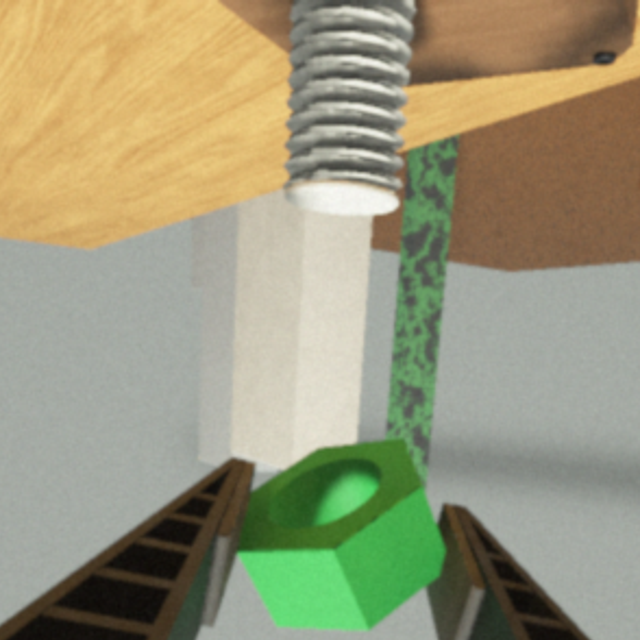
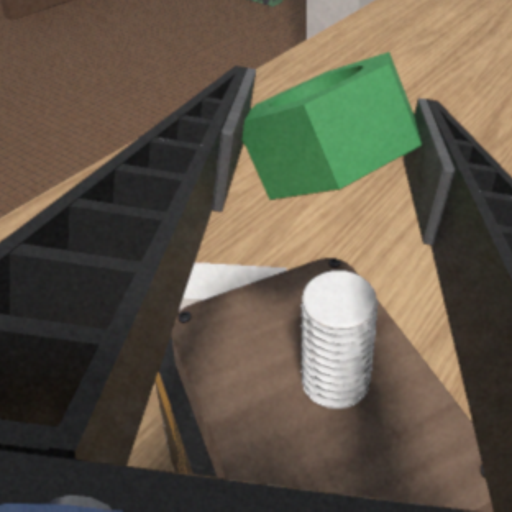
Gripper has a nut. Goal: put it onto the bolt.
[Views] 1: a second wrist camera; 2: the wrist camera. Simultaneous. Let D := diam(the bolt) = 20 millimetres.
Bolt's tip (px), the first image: (341, 203)
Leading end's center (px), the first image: (324, 491)
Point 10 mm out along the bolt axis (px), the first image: (337, 266)
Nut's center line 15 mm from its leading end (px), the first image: (353, 558)
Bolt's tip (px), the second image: (340, 296)
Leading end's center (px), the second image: (347, 160)
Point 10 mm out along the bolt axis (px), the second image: (341, 268)
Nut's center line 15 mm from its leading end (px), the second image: (319, 94)
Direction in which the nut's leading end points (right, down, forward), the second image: [0.38, 0.91, 0.18]
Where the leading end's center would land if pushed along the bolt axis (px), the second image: (339, 318)
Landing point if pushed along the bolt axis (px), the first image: (342, 194)

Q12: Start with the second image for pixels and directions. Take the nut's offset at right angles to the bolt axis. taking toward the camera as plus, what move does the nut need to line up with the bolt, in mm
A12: -7 mm

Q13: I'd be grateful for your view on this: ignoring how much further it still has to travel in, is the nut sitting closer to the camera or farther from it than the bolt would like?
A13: closer

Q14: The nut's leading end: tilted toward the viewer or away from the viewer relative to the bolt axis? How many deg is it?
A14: Toward, 19°

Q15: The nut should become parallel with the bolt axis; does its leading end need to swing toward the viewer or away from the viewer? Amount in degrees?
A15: Away, 19°

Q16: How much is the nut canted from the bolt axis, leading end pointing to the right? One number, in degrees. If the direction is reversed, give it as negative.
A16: 25

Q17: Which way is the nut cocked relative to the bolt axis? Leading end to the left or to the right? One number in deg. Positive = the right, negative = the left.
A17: 25

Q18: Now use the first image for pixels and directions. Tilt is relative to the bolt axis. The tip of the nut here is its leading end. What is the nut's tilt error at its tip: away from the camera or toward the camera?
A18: The tip is off by 20° toward the camera.

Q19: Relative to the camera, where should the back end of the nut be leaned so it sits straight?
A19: Toward the camera
